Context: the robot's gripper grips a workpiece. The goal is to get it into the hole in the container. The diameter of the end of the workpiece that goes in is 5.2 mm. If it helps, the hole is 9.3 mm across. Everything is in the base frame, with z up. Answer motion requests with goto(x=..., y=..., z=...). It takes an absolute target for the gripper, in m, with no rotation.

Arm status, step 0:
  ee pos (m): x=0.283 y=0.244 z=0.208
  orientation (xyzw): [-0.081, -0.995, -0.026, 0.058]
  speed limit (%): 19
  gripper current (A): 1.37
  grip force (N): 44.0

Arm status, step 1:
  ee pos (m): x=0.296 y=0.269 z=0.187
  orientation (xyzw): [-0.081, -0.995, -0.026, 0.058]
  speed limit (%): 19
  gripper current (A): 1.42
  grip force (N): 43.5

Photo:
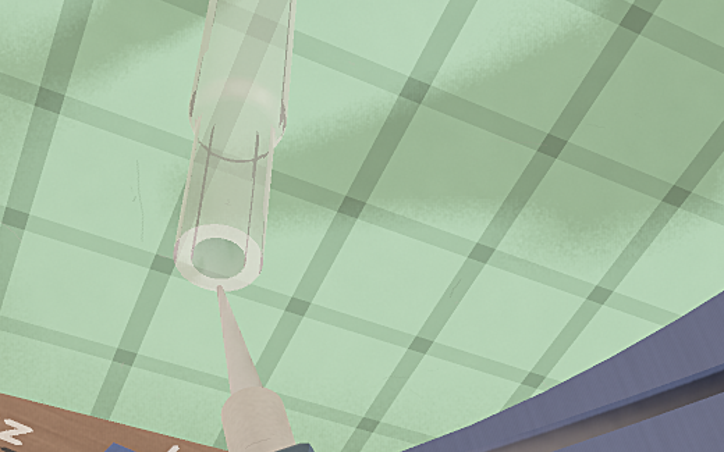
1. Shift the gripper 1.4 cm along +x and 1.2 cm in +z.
goto(x=0.310, y=0.269, z=0.199)
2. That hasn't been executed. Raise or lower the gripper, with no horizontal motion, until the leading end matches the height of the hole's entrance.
goto(x=0.296, y=0.269, z=0.180)
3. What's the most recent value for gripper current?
1.42 A
